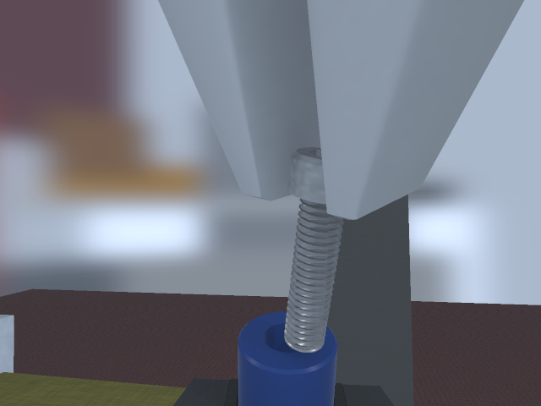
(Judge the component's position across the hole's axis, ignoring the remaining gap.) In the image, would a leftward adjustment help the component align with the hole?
Yes
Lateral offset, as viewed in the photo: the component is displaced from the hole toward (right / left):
Right
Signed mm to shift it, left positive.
2.4 mm
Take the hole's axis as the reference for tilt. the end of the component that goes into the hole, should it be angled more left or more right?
right
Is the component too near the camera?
Yes
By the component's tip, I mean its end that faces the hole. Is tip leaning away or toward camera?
away
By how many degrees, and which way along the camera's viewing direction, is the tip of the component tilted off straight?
4° away from the camera
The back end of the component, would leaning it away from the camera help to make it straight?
Yes
